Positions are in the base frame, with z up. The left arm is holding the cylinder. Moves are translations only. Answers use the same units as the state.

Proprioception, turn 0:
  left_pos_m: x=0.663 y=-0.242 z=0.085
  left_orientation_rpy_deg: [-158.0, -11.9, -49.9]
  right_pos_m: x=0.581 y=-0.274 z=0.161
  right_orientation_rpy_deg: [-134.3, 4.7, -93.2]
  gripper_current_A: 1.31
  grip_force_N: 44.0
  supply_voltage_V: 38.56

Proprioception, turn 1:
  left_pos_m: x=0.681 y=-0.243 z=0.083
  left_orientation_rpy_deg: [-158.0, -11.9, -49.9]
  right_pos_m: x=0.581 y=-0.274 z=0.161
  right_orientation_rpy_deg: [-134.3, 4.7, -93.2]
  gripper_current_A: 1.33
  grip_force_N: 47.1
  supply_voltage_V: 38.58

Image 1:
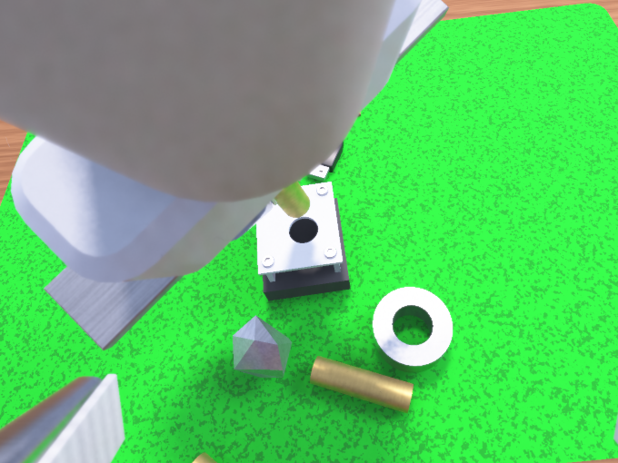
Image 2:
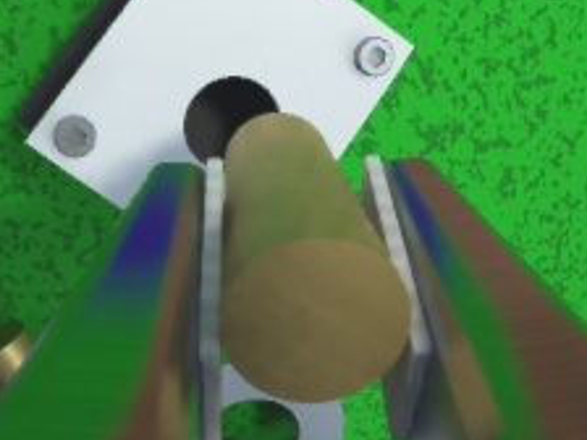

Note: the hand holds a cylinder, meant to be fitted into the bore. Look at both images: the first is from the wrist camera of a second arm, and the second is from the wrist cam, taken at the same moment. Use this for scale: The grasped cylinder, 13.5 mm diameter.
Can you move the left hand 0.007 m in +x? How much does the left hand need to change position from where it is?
x=0.007 y=0.000 z=0.000

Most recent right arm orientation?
[-134.3, 4.7, -93.2]
